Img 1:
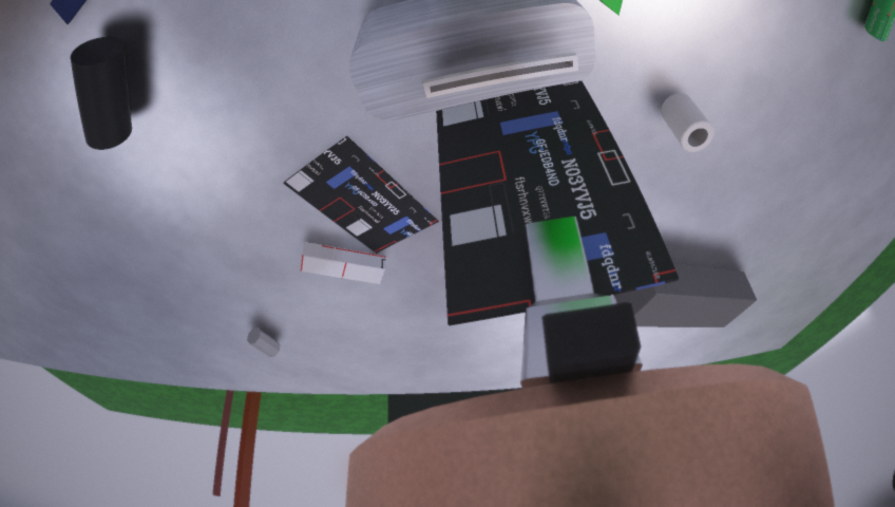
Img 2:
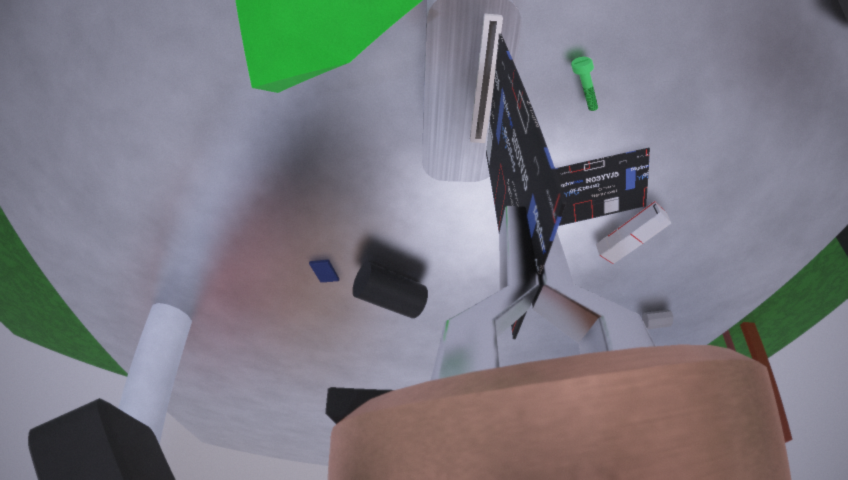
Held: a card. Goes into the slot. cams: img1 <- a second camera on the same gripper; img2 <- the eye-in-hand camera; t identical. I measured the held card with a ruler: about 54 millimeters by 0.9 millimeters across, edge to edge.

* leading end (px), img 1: (509, 94)
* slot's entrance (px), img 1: (501, 75)
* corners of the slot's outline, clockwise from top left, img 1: (429, 86), (572, 60), (573, 66), (430, 92)
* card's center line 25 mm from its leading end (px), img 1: (521, 135)
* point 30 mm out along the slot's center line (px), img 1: (515, 118)
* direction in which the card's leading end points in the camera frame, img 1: [-0.05, -0.79, 0.61]
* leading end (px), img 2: (493, 98)
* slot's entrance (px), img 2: (485, 84)
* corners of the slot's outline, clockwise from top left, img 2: (489, 20), (497, 21), (481, 139), (475, 138)
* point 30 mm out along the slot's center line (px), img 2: (495, 123)
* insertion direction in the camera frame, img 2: [0.01, -0.76, 0.65]
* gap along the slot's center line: 1.28 cm
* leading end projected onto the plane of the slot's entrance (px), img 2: (489, 83)
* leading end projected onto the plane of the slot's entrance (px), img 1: (503, 78)

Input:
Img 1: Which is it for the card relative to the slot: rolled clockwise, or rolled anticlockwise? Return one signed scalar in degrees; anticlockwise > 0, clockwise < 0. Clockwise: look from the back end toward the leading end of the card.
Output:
+2

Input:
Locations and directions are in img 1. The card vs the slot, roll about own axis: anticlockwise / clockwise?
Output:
anticlockwise
